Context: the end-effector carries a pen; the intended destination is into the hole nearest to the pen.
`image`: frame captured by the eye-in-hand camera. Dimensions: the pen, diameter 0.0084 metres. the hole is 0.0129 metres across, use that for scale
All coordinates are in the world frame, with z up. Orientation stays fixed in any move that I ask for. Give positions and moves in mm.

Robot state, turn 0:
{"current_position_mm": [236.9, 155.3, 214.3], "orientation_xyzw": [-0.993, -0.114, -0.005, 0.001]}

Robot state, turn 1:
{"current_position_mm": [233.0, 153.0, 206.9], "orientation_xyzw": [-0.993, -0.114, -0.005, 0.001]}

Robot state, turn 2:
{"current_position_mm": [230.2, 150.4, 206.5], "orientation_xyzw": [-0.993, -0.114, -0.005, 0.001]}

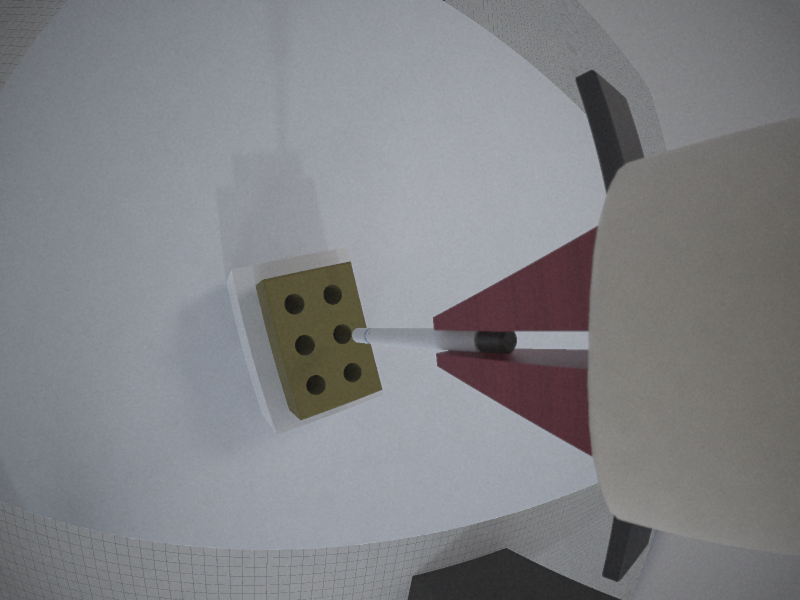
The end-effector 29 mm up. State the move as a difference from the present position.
[0.0, 0.0, 29.0]
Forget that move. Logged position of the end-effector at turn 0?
[236.9, 155.3, 214.3]
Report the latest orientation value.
[-0.993, -0.114, -0.005, 0.001]
